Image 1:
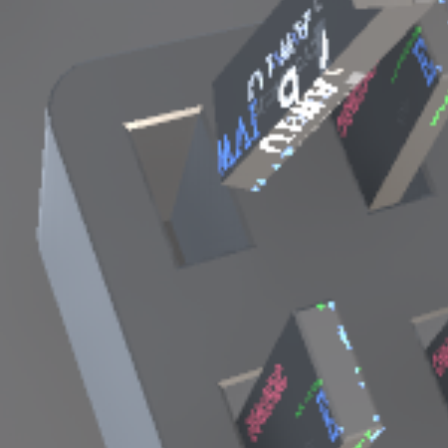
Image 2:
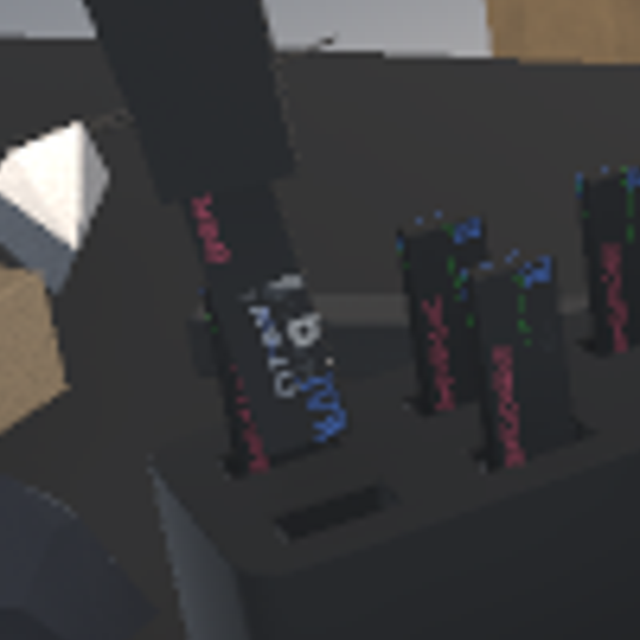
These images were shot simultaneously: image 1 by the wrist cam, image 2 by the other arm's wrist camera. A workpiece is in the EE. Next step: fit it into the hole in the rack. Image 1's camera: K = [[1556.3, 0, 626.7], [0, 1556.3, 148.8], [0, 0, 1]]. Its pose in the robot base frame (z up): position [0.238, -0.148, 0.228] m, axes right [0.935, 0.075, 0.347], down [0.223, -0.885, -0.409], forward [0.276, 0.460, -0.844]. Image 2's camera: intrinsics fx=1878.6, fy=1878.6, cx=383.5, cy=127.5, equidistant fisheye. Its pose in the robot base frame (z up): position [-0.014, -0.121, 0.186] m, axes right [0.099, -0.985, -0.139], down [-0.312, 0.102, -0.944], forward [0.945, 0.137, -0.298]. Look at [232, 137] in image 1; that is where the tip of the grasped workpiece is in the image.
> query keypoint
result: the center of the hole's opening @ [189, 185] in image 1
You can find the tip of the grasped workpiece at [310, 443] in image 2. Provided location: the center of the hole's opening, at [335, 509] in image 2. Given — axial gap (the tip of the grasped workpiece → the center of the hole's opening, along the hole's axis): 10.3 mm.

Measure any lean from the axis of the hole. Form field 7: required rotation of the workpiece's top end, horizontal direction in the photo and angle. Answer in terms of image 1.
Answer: Left, 16.1°
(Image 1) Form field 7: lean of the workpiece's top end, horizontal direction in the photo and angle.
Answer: Right, 16.1°
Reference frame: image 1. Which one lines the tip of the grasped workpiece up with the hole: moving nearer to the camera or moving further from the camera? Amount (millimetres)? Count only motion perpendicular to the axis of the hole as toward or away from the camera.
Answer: nearer, 3.0 mm
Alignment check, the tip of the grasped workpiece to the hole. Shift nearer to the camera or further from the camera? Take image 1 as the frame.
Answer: nearer
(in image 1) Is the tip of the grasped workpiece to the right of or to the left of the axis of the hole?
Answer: right
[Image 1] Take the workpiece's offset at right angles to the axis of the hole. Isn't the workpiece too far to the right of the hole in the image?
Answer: Yes
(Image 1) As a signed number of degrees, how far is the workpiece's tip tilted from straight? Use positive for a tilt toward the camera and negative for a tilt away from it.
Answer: +14.3°
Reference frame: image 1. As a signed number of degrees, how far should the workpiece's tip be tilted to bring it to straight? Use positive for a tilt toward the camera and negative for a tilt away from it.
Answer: -14.3°
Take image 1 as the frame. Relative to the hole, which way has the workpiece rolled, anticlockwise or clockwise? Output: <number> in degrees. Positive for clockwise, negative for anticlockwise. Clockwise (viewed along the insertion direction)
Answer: 17.2
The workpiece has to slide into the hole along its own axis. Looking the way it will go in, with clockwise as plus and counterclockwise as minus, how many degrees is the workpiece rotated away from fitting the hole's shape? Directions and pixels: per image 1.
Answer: +17.2°
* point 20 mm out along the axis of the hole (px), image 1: [209, 116]
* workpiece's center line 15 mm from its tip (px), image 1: [292, 70]
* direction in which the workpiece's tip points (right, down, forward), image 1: [-0.61, 0.51, 0.60]
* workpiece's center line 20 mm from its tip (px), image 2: [269, 322]
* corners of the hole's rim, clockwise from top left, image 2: [269, 516], [378, 480], [400, 501], [290, 539]
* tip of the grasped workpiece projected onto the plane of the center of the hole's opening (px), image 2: [320, 500]
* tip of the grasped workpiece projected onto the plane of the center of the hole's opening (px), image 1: [221, 171]
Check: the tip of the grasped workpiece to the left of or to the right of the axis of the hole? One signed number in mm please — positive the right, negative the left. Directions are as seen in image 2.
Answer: -2.0
